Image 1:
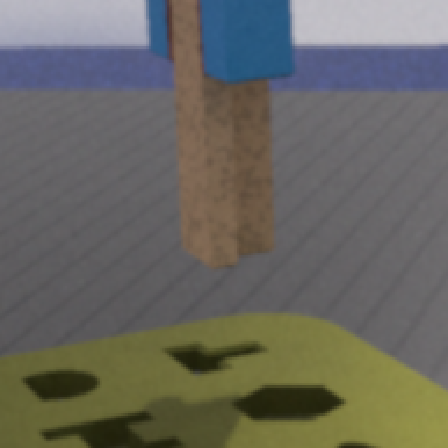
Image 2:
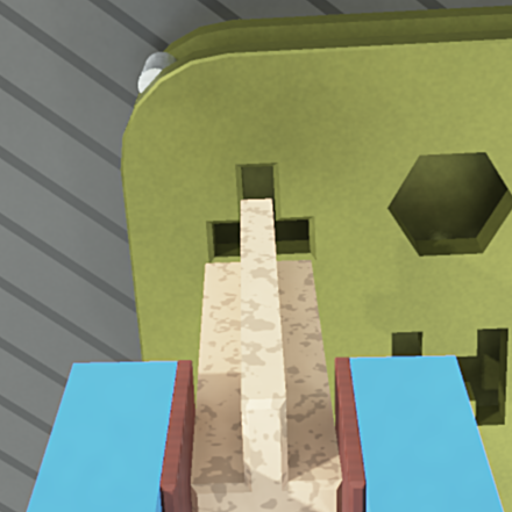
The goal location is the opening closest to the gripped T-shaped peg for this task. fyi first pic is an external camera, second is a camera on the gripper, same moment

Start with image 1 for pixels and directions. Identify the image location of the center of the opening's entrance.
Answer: (220, 353)

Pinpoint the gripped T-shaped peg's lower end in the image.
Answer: (233, 254)

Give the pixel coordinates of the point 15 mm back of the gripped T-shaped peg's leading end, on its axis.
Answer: (230, 166)

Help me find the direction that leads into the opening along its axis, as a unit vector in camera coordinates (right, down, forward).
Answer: [0.06, 0.97, 0.25]

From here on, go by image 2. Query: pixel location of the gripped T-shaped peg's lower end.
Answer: (257, 246)

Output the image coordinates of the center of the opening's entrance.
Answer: (259, 214)

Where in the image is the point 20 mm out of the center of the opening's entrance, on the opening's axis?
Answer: (258, 282)

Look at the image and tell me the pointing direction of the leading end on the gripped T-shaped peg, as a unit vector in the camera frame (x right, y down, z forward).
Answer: [-0.01, -0.35, 0.94]

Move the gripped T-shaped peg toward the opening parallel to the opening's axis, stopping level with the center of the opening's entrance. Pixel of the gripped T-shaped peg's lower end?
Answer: (258, 192)

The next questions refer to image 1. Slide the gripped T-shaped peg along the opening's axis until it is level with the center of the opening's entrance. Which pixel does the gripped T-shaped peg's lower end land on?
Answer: (239, 350)

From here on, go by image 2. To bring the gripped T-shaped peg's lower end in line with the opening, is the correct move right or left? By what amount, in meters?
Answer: 0.000 m

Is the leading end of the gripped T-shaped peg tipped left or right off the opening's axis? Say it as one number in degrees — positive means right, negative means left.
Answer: -1

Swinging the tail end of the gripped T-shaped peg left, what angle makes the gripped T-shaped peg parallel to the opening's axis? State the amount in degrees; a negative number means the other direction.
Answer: 1

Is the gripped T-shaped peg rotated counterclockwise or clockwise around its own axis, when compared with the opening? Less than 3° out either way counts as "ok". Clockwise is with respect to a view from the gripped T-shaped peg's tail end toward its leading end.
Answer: ok

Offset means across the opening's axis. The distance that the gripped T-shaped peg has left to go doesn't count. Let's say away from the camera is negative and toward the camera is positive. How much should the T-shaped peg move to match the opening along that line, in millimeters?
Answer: -3 mm

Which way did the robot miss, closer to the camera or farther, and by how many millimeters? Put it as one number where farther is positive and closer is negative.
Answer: -3 mm

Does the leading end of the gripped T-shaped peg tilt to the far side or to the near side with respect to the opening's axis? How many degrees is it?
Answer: 1° to the far side

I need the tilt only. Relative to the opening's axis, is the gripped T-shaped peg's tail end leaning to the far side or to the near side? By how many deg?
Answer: 1° to the near side

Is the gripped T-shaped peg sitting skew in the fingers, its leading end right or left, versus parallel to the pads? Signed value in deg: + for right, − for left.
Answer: -1
